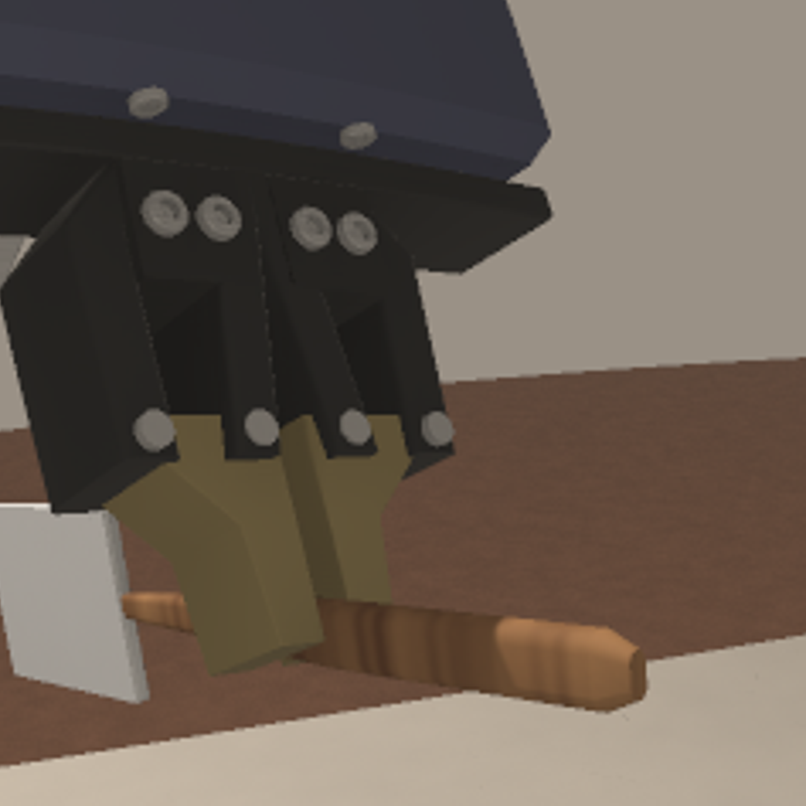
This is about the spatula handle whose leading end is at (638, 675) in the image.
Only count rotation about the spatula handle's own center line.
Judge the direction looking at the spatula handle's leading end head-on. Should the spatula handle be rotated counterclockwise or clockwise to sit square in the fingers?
Clockwise
